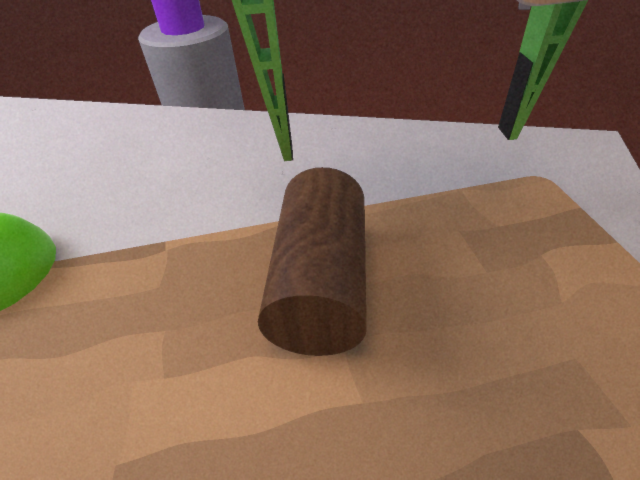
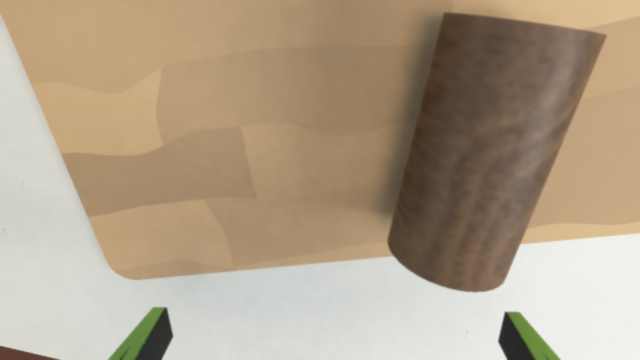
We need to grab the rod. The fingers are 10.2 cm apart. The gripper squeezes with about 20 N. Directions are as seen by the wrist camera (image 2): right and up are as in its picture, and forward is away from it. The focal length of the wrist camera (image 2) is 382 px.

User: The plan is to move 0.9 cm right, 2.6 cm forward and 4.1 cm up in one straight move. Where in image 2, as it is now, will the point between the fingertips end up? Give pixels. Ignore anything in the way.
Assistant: (355, 189)

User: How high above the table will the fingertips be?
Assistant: 0.0 cm

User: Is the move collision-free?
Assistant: No

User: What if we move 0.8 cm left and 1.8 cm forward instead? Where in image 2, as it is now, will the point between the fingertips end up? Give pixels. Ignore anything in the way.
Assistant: (308, 305)

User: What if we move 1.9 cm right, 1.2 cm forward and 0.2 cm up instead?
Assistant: (387, 304)

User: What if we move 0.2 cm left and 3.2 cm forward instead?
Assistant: (324, 293)
